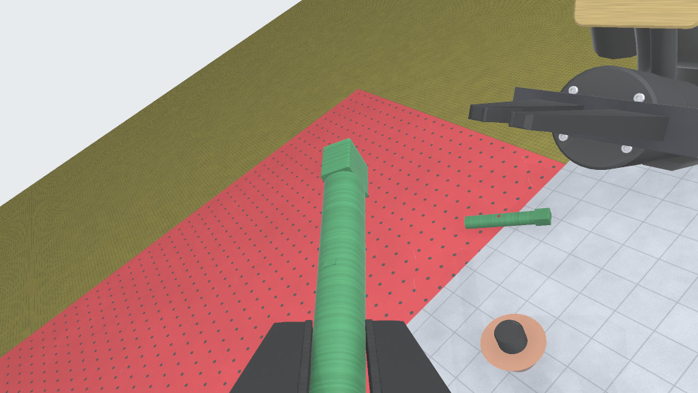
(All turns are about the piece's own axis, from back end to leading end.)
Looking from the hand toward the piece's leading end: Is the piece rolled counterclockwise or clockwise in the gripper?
Counterclockwise
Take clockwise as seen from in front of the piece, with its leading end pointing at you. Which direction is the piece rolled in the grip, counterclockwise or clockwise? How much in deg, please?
Clockwise, 27°
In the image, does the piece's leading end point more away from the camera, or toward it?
Away
